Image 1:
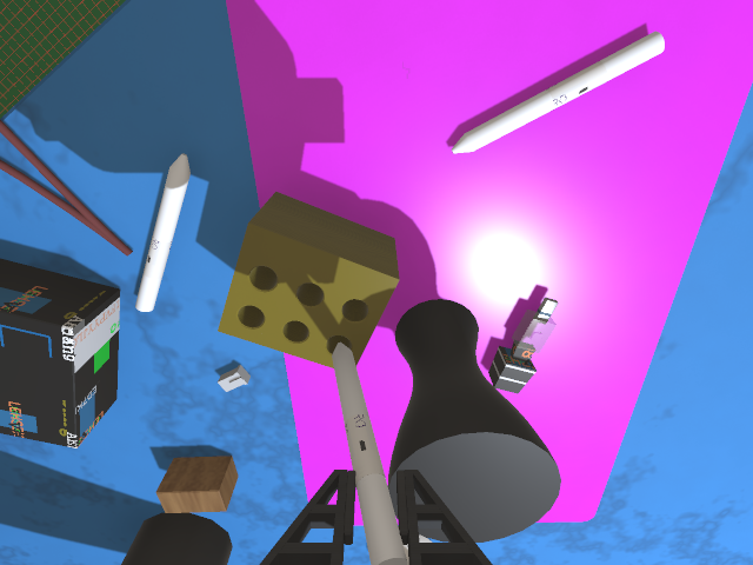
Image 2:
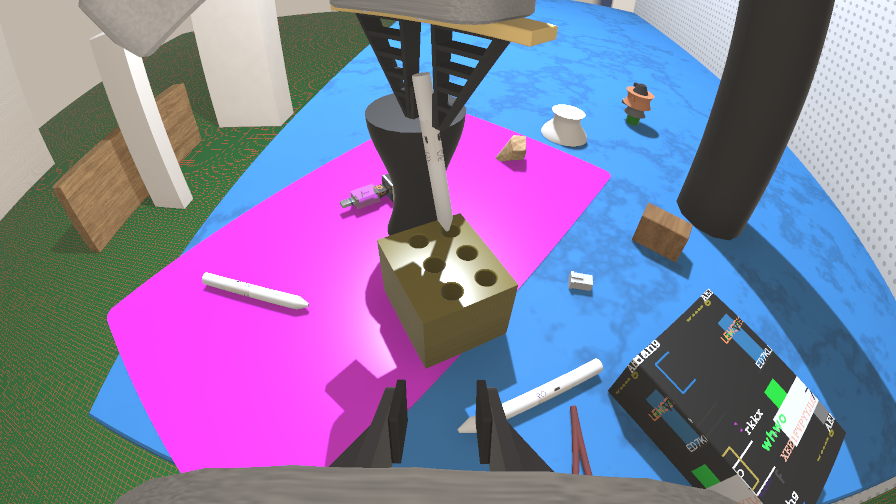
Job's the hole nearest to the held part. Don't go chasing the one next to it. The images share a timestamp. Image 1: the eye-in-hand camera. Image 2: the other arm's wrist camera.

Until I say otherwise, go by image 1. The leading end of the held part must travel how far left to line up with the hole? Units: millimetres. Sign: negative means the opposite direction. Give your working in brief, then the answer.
Tip at (339, 344), hole at (338, 346)
Gap along the axis ≈ 1.2 mm
Pushed straight in, it lands at (340, 342)
Its miss has a component of 0.8 px right
Scale that way ≈ 2.2 px/mm
Offset = 0.8 / 2.2 = 0.4 mm
=> 0.4
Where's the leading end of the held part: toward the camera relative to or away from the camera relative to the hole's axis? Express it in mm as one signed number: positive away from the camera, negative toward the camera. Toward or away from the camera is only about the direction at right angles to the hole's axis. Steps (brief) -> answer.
Image 1: tip at (339, 344), hole at (338, 346)
Image 2: tip at (447, 230), hole at (450, 230)
Let g be the gap along the axis, d the offset away from image 1's camera, and s the offset to the right in image 1
s ≈ 0.4 mm
In image 1 it looks -1.1 mm out along the axis: 0.61 g + 0.79 d = -1.1
In image 2 it looks -1.9 mm across the axis (right is positive): 0.74 d - 0.68 s = -1.9
Solving: g = 1.0 mm, d = -2.2 mm
=> -2.2
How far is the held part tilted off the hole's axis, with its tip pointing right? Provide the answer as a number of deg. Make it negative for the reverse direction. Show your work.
Tip at (339, 344)
50 mm back along its center line: (359, 433)
If it were straight, that would be at (327, 434)
The difference has a component of 32.1 px right
At about 2.95 px/mm, that's 32.1 / 2.95 = 10.9 mm
Its back end leans asin(10.9 / 50) = 13° that way, so its tip points left
=> -13
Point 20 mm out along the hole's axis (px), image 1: (334, 376)
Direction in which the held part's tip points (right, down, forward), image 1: [-0.22, -0.45, 0.87]
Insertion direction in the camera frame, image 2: [-0.02, 0.70, 0.71]
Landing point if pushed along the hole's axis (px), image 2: (447, 231)
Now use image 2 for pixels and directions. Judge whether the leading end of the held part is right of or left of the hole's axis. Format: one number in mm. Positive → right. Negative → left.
-1.9
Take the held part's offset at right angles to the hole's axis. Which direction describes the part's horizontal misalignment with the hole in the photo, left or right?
Left
